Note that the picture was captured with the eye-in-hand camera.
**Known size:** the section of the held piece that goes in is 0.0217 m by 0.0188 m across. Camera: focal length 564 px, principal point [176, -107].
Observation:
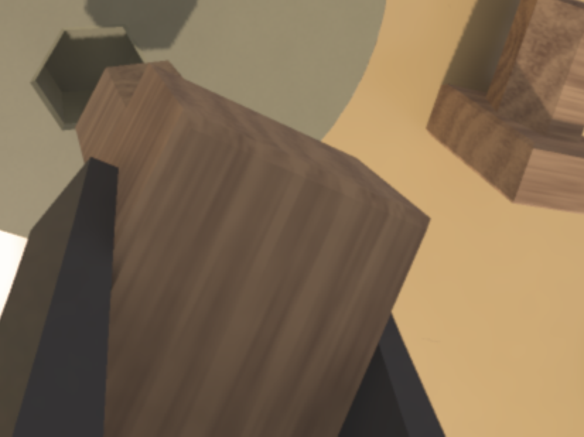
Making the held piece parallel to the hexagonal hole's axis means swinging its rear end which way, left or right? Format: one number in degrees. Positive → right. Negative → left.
-4
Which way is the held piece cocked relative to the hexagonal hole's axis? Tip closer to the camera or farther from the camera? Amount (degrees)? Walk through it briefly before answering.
If it were straight, the held piece would be seen about 31° from end-on
It's seen about 26° from end-on
Its rear end leans 31 - 26 = 5° closer to the camera, so its tip points farther from the camera
=> 5° farther
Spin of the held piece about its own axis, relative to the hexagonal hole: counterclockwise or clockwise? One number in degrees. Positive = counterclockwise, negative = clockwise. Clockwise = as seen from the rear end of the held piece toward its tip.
1
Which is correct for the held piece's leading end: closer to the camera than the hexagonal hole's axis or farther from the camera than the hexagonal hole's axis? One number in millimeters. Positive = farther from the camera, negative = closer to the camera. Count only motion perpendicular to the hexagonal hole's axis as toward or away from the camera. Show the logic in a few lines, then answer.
Tip at [137, 115], hexagonal hole at [93, 77]
Gap along the axis ≈ 13.7 mm
Pushed straight in, it lands at [126, 79]
Its miss has a component of 11.8 px farther from the camera
Scale that way ≈ 4.76 px/mm
Offset = 11.8 / 4.76 = 2.5 mm
=> 2.5
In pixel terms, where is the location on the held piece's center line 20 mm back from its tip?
[168, 174]
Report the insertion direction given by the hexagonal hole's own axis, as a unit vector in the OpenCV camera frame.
[-0.23, -0.14, 0.96]
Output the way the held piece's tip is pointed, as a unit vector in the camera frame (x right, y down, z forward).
[-0.28, -0.03, 0.96]
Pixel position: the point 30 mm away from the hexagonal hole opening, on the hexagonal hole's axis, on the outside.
[113, 173]
